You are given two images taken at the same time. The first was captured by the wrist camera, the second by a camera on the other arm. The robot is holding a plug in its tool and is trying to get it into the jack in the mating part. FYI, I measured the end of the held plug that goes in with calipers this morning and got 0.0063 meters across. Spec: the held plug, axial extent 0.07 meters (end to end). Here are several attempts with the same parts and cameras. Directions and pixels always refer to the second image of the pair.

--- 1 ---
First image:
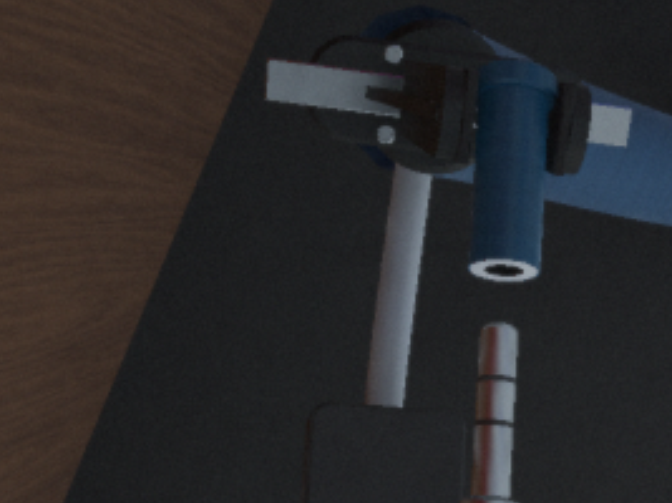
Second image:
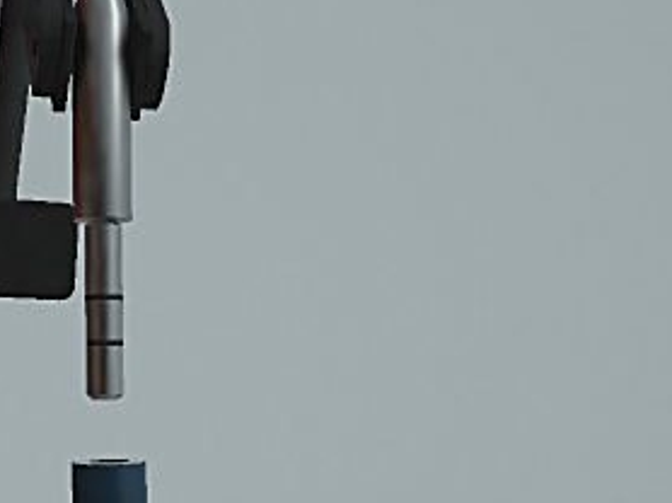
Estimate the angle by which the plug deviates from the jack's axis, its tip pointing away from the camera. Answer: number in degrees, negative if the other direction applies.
1

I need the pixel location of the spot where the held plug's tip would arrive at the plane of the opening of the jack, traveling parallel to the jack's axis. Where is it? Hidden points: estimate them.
x=106, y=460

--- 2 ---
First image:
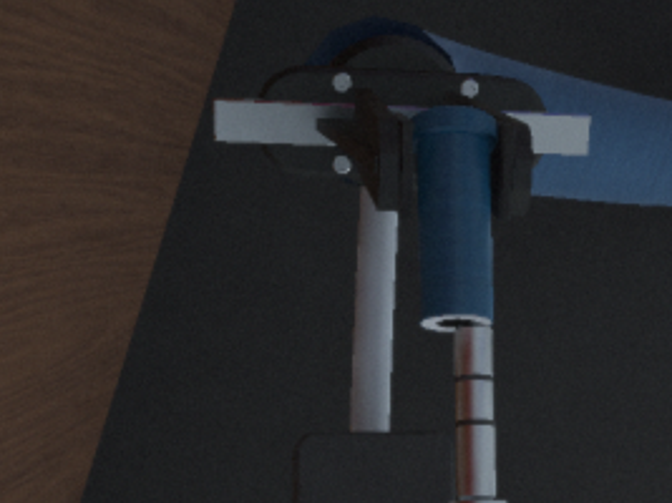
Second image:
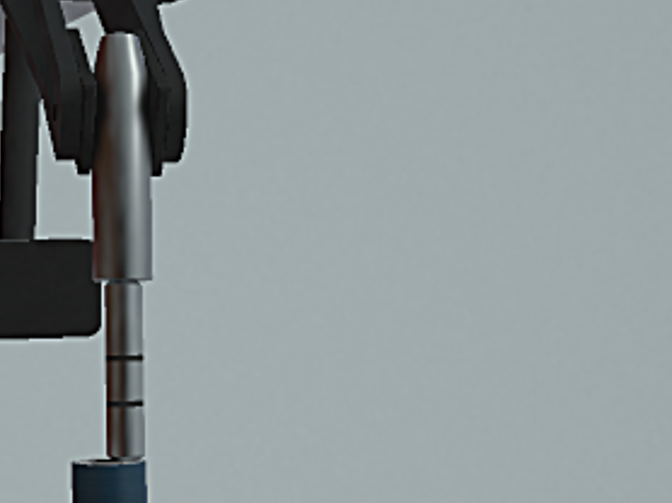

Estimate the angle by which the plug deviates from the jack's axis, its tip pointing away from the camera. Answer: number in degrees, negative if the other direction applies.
0

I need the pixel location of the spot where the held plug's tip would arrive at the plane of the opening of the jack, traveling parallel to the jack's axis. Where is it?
x=126, y=461

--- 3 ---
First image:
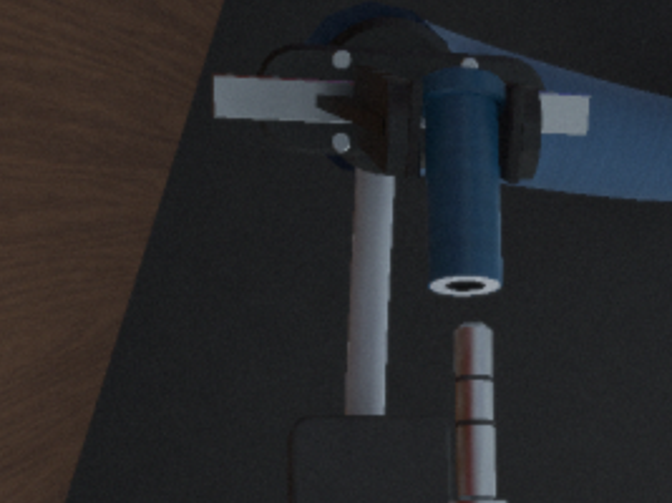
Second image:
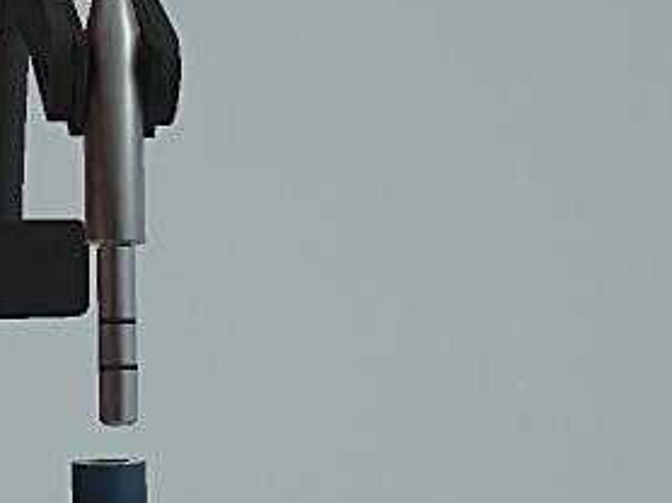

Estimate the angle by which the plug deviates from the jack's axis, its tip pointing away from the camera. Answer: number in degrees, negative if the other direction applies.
0

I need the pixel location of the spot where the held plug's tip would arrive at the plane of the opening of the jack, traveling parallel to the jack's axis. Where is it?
x=119, y=463

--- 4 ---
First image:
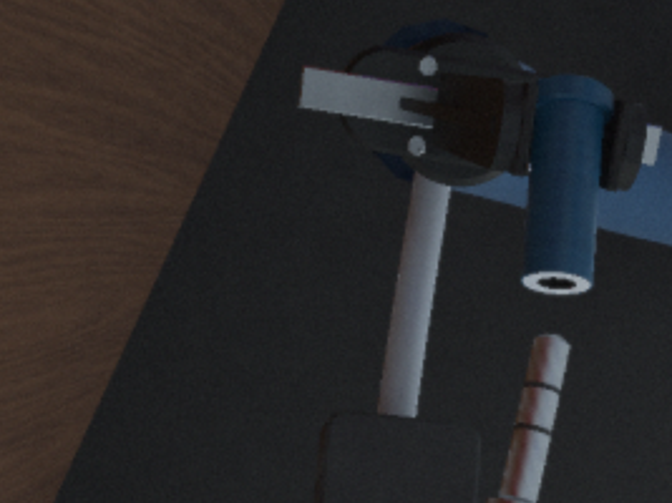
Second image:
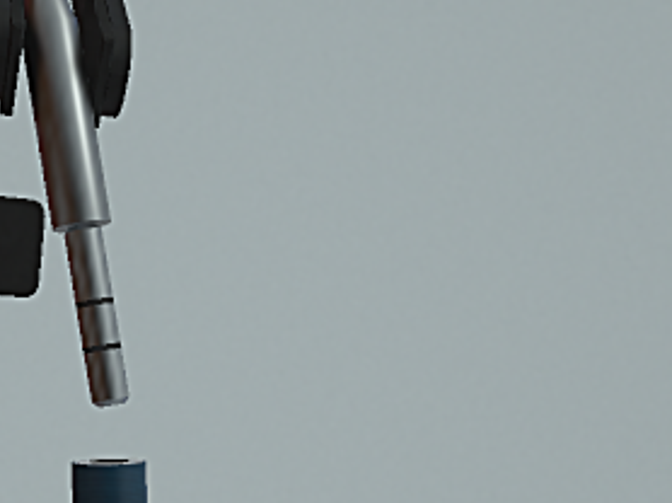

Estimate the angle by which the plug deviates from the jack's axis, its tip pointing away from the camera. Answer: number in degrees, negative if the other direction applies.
-1

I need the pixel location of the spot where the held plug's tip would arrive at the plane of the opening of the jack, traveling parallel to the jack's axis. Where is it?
x=112, y=462

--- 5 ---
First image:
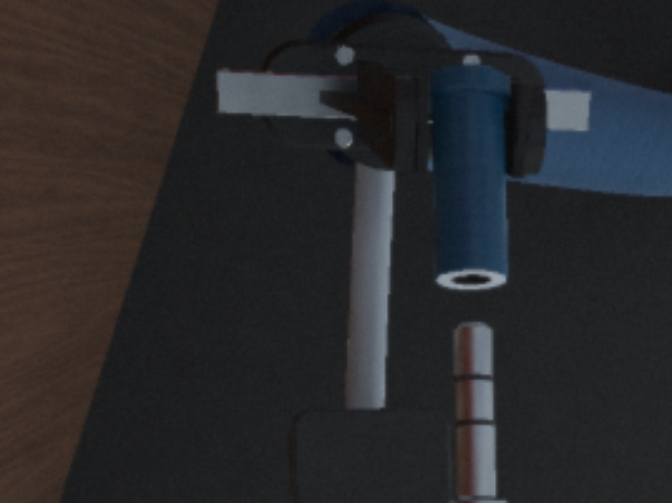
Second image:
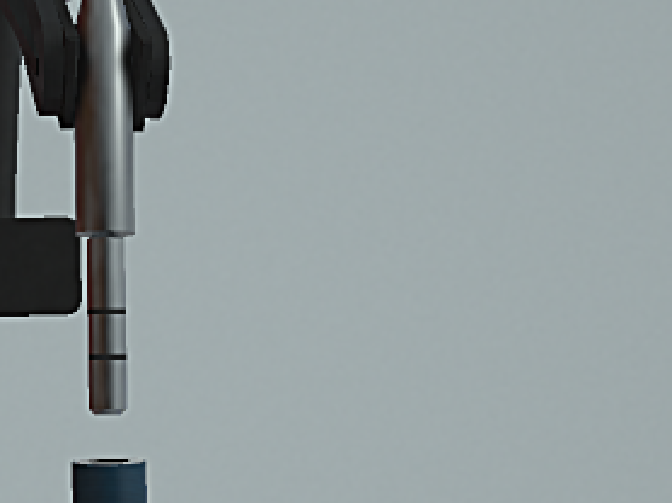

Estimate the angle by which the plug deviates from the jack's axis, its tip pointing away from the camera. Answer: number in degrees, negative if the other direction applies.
0

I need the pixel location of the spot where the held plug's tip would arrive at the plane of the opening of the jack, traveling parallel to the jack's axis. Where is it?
x=109, y=461
